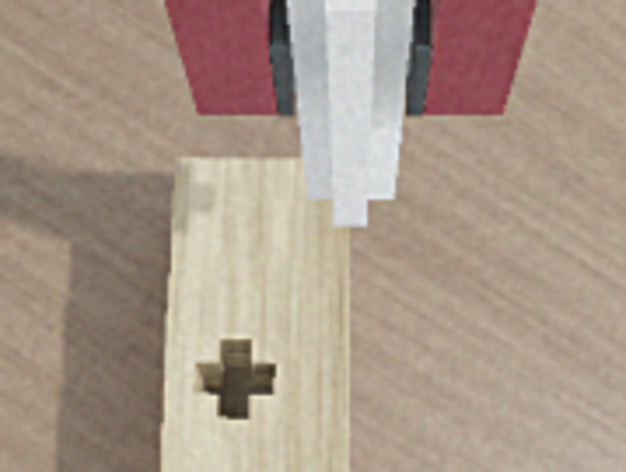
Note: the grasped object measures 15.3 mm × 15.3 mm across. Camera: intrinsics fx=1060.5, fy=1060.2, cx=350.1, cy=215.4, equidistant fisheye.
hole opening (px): [234, 378]
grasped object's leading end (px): [350, 184]
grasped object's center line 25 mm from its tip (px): [350, 125]
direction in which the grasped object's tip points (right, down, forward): [0.00, 0.34, 0.94]
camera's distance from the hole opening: 21.2 cm
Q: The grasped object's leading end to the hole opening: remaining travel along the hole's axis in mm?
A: Unclear from nearly end-on: roughly 23 to 45 mm. A look from the side would settle it.
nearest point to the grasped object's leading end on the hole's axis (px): [223, 340]
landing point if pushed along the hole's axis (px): [342, 242]
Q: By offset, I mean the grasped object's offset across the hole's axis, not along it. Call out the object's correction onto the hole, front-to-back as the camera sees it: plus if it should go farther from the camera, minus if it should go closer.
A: -28.2 mm
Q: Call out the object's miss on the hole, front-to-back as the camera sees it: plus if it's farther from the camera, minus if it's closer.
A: +28.2 mm
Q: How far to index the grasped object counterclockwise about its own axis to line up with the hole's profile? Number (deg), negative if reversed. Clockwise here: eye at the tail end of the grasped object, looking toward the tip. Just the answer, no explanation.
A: 0
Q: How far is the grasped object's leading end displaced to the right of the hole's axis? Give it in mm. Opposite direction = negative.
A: +22.5
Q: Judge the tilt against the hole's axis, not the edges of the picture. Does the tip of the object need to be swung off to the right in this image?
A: No.
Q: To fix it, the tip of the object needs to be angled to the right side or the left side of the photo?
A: It needs to be angled to the left side.
